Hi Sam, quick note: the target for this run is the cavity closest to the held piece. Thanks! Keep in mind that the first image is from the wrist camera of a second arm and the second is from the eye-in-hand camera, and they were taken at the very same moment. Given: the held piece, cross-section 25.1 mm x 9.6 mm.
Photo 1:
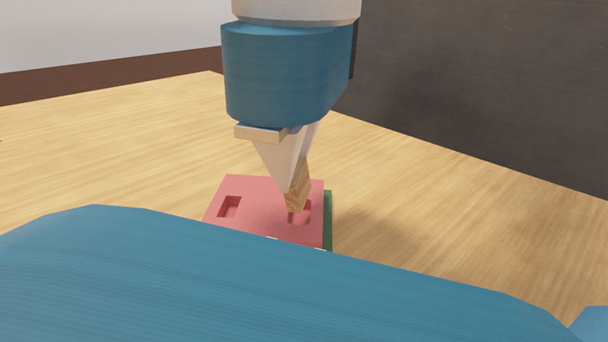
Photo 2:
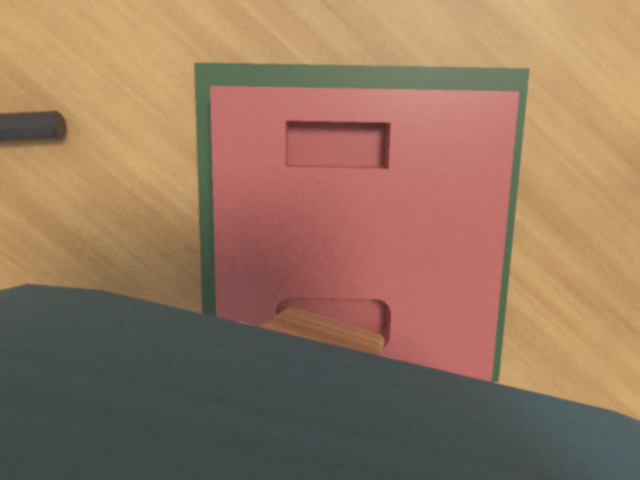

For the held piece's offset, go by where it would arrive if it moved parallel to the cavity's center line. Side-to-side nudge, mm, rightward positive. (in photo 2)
1 mm
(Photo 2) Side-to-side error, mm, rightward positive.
-1 mm
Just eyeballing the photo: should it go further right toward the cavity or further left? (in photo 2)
It should go further right.
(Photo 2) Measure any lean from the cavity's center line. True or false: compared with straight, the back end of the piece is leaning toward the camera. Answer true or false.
true
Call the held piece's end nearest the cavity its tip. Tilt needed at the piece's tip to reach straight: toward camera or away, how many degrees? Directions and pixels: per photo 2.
Toward, 10°
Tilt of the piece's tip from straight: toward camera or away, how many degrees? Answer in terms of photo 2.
Away, 10°
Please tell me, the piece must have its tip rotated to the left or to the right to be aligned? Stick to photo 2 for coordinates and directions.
To the left.
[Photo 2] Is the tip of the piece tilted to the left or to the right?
The tip is tilted to the right.
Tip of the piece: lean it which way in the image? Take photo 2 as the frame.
Left
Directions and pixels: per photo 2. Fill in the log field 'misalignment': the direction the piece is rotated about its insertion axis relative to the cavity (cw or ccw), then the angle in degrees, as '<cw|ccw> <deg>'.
cw 13
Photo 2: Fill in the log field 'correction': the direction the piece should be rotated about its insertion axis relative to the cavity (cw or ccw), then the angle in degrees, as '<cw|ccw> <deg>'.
ccw 13
